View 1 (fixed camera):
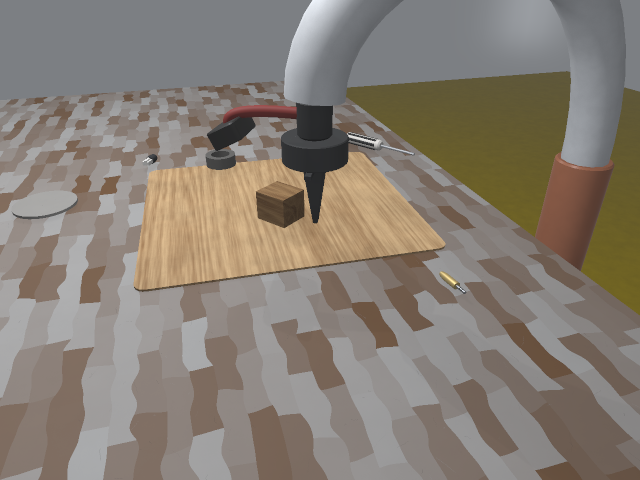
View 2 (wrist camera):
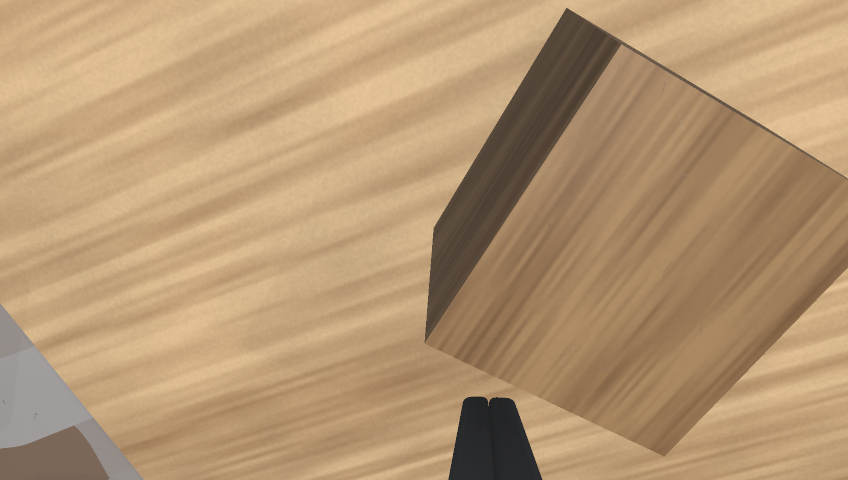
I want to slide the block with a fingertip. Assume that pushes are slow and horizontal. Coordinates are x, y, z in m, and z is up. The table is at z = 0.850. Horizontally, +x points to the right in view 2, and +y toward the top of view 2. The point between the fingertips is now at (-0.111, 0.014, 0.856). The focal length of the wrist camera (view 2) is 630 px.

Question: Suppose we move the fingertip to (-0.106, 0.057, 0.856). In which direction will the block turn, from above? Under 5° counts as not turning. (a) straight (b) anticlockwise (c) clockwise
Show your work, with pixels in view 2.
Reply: The push goes from (488, 405) to (522, 235).
In view 2, it goes mostly up.
The center of mass is at (613, 221). Projected to the push's height, it's at (596, 191).
The push's line passes left of the center of mass.
Pushing up, left of the center of mass, turns it clockwise.
Answer: c

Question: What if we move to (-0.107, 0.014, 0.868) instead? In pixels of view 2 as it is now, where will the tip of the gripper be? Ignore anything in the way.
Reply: (511, 444)
